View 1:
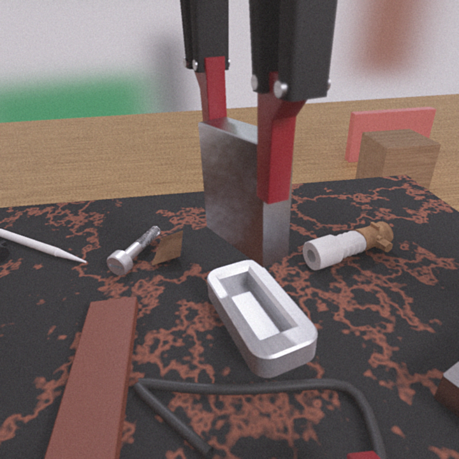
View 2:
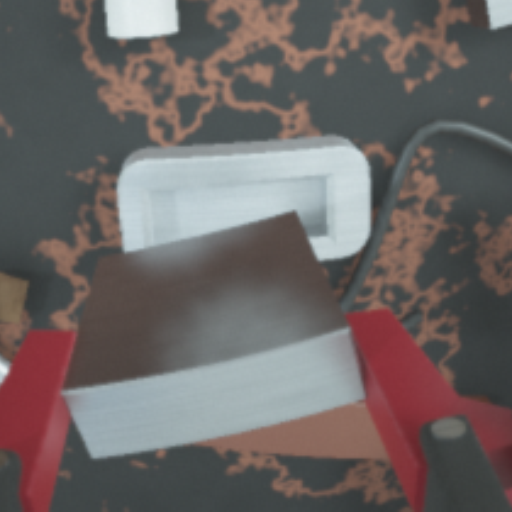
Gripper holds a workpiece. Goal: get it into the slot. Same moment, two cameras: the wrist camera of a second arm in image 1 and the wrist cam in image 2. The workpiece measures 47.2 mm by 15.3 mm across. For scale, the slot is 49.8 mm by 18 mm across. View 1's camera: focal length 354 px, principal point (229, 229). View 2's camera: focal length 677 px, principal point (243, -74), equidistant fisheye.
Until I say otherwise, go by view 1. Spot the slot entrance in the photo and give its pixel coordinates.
(252, 298)
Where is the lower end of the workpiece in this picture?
(244, 241)
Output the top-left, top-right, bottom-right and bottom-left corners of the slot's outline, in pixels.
(219, 276), (247, 267), (293, 324), (259, 337)
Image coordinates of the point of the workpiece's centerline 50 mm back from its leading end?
(242, 144)
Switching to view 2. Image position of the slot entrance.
(239, 218)
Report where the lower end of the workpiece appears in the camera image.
(205, 263)
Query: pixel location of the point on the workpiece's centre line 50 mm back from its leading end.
(214, 381)
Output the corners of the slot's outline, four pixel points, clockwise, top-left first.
(146, 193), (327, 180), (329, 238), (151, 252)
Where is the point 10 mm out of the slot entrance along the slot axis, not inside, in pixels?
(242, 231)
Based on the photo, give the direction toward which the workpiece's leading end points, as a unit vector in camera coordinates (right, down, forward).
[-0.08, 0.06, 0.99]
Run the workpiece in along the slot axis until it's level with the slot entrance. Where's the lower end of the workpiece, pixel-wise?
(202, 218)
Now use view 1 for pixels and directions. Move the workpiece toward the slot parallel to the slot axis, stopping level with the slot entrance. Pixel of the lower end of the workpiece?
(245, 286)
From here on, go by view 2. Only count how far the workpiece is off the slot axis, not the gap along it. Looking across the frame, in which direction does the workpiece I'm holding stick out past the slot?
To the left.
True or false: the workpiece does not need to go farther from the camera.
False
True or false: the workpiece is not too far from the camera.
True
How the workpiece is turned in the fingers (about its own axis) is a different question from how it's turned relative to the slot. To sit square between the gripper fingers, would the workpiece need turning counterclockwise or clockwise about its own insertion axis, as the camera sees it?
Clockwise
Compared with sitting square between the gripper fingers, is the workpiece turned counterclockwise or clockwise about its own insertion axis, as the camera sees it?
Counterclockwise
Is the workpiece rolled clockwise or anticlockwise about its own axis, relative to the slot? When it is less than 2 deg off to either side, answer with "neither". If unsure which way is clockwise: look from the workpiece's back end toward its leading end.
anticlockwise
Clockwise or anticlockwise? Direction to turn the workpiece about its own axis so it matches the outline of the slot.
clockwise
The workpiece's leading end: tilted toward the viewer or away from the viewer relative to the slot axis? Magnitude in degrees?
0 deg
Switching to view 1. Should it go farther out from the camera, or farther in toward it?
Farther in toward the camera, 9.5 mm.
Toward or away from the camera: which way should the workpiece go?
Toward the camera
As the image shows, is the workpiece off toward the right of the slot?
No
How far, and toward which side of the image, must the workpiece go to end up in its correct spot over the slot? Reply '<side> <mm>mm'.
right 4.0mm
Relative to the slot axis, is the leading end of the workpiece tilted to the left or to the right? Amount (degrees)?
0 deg
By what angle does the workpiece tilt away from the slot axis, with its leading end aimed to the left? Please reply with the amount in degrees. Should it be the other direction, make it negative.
0
